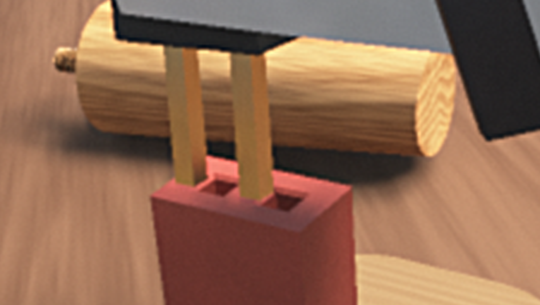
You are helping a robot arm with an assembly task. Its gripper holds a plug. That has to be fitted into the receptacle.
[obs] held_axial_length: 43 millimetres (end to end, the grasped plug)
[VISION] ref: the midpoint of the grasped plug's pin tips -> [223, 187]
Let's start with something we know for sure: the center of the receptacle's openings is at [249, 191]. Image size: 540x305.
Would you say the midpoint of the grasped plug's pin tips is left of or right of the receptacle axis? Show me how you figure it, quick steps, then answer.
Leading end at [223, 187], receptacle at [249, 191]
Gap along the axis ≈ 3.6 mm
Pushed straight in, it lands at [227, 219]
Its miss has a component of 24.6 px left
Scale that way ≈ 9.66 px/mm
Offset = 24.6 / 9.66 = 2.5 mm
Answer: left
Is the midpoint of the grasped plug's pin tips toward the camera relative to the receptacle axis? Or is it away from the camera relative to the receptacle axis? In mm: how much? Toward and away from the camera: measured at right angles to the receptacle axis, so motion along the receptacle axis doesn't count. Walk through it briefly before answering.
Leading end at [223, 187], receptacle at [249, 191]
Gap along the axis ≈ 3.6 mm
Pushed straight in, it lands at [227, 219]
Its miss has a component of 25.9 px toward the camera
Scale that way ≈ 4.46 px/mm
Offset = 25.9 / 4.46 = 5.8 mm
Answer: toward, 5.8 mm
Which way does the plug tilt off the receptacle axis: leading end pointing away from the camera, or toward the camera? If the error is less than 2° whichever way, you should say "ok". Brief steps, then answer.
If it were straight, the plug would be seen about 64° from end-on
It's seen about 69° from end-on
Its top leans 69 - 64 = 5° away from the camera, so its leading end points toward the camera
Answer: toward
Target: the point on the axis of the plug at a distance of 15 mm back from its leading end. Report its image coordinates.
[212, 41]
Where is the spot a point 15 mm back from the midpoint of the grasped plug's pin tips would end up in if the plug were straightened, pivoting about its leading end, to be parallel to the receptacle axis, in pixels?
[208, 45]
